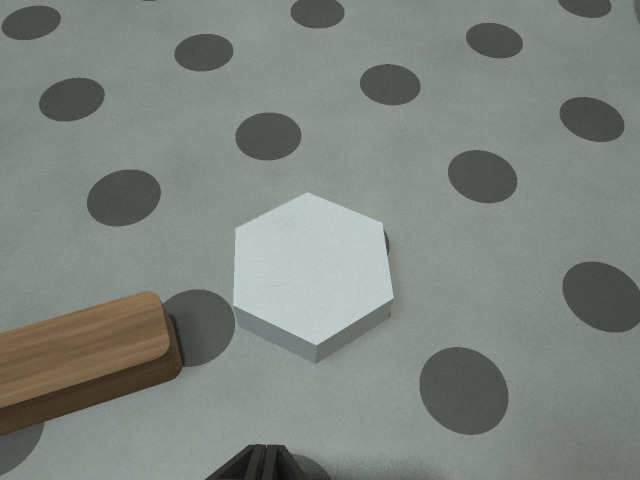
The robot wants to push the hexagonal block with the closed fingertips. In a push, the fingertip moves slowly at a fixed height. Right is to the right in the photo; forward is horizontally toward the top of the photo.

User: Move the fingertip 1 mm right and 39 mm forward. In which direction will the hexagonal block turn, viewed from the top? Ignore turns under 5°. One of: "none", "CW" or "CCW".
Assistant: CW
